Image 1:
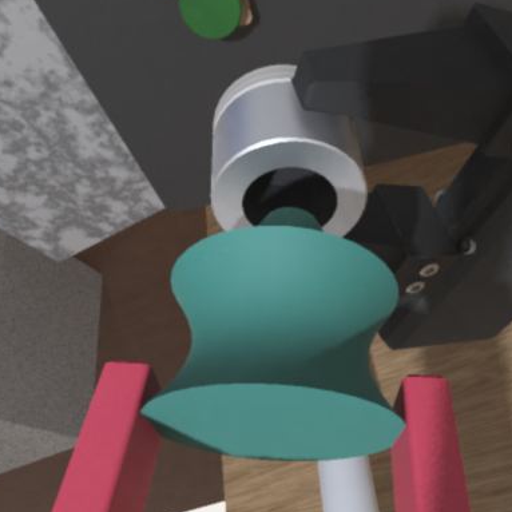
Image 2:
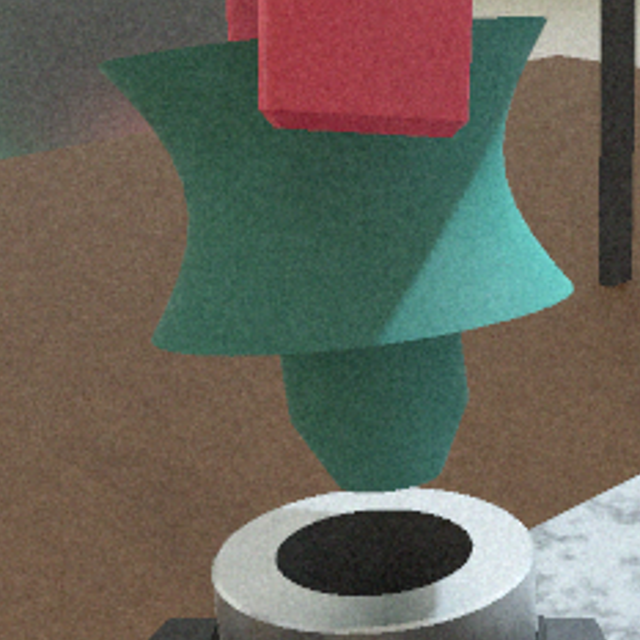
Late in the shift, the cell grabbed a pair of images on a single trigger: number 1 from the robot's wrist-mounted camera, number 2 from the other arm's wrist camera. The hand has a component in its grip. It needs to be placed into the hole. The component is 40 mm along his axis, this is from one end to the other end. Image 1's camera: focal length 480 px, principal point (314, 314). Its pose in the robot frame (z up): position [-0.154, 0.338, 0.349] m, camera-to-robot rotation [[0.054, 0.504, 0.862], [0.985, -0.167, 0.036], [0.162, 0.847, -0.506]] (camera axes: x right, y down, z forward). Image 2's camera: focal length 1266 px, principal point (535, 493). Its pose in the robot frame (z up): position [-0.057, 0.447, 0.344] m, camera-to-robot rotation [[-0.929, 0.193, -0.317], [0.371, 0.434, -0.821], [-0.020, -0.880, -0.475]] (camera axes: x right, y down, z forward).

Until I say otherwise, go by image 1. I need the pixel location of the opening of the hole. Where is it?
(290, 205)

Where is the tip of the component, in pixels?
(291, 225)

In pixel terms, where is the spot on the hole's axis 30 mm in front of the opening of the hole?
(301, 331)

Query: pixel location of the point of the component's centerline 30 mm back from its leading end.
(279, 370)

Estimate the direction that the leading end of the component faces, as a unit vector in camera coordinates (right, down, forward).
[0.04, -0.87, 0.49]

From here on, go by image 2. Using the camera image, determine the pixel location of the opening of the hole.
(374, 549)

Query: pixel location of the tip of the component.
(389, 476)

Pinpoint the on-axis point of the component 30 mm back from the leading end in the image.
(343, 158)

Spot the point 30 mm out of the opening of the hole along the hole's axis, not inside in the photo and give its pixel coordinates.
(352, 248)

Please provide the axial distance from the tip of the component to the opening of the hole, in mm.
7.5 mm

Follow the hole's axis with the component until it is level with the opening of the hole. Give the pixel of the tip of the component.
(394, 545)

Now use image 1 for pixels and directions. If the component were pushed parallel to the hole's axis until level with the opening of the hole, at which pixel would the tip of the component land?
(288, 197)

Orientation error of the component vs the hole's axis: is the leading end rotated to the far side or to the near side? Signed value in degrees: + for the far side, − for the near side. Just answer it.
-2.9

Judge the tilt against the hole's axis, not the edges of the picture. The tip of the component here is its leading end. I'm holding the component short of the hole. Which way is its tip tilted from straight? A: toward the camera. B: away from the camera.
A

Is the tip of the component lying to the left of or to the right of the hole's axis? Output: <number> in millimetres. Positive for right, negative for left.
-0.2

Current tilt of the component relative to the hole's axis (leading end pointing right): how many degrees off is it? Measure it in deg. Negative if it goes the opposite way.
7.3

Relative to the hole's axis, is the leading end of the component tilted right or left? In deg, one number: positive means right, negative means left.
7.3

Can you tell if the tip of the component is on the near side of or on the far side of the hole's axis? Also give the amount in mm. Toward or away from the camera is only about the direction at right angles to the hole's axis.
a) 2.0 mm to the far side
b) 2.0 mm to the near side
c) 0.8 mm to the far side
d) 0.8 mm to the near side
b

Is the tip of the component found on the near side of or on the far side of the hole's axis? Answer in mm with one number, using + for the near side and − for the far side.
2.0
